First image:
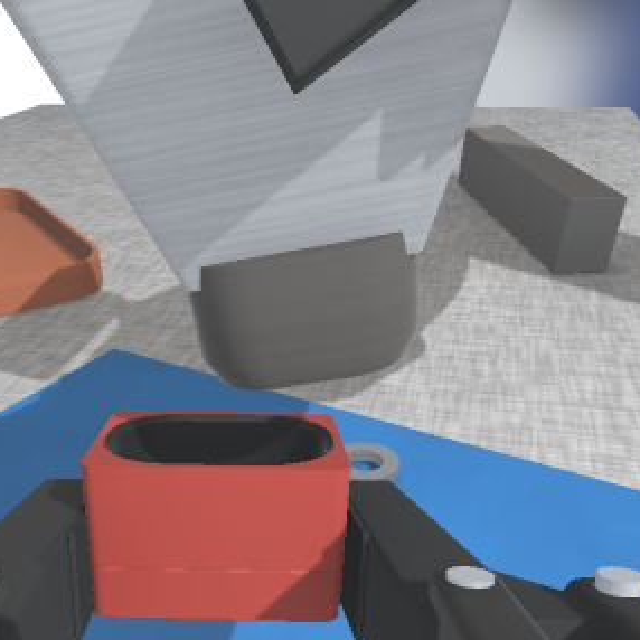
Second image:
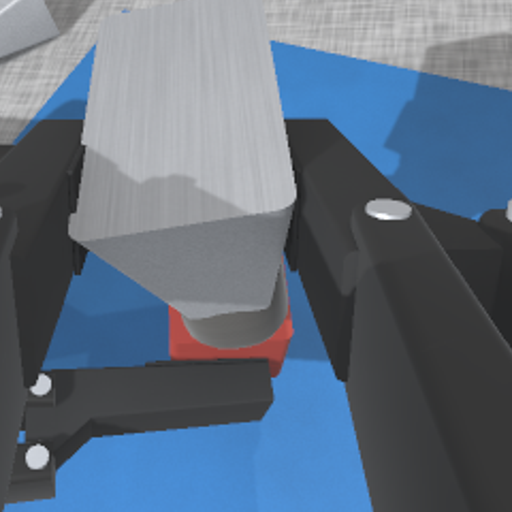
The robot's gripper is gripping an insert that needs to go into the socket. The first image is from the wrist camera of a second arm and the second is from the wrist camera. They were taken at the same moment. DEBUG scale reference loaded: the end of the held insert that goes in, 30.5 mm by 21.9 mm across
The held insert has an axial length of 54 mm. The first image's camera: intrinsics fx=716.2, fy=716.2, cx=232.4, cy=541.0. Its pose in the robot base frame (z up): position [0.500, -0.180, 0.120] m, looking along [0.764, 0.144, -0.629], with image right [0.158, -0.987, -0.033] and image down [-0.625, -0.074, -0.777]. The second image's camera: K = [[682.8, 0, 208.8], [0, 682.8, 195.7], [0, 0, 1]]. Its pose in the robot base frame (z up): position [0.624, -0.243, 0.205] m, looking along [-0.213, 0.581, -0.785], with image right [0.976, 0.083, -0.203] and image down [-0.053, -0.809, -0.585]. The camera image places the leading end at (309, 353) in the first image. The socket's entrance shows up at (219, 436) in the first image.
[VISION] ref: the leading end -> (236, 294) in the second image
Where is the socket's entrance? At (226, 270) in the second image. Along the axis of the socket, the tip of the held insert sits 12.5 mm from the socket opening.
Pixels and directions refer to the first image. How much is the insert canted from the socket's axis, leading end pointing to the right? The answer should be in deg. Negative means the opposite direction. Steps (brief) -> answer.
Leading end at (309, 353)
30 mm back along its center line: (282, 116)
If it were straight, that would be at (322, 111)
The difference has a component of 41.1 px to the left
At about 8.2 px/mm, that's 41.1 / 8.2 = 5.0 mm
Its back end leans asin(5.0 / 30) = 10° that way, so its leading end points to the right
Final answer: 10

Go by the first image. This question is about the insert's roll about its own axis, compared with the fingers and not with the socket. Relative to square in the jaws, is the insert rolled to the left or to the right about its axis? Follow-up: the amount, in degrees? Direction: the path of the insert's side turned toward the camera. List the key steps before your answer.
Across its leading end, its midline runs from (218, 367) to (403, 338)
Square in the fingers, that would run from (218, 367) to (403, 338)
So it's rolled about 0°
Final answer: 0 degrees

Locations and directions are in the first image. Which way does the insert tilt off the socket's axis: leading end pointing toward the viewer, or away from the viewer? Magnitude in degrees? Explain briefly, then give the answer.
If it were straight, the insert would be seen about 79° from end-on
It's seen about 66° from end-on
Its back end leans 79 - 66 = 13° toward the viewer, so its leading end points away from the viewer
Final answer: 13 degrees away

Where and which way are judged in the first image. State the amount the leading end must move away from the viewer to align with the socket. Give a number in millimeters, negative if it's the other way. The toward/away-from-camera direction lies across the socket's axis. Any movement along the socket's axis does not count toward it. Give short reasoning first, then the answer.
The first image: leading end at (309, 353), socket at (219, 436)
The second image: leading end at (236, 294), socket at (226, 270)
Let g be the gap along the axis, d the offset away from the first image's camera, and s the offset to the right in the first image
s ≈ 13.0 mm
In the first image it looks 11.9 mm out along the axis: 0.96 g + 0.29 d - 0.02 s = 11.9
In the second image it looks 2.7 mm across the axis (right is positive): 0.99 d + 0.15 s = 2.7
Solving: g = 12.4 mm, d = 0.8 mm
Final answer: -0.8
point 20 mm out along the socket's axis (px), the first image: (218, 298)
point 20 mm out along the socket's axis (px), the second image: (231, 224)
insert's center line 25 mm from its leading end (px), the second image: (214, 216)
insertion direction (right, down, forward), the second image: [-0.03, 0.58, 0.81]
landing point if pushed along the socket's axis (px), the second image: (232, 319)
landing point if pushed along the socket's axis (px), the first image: (305, 436)
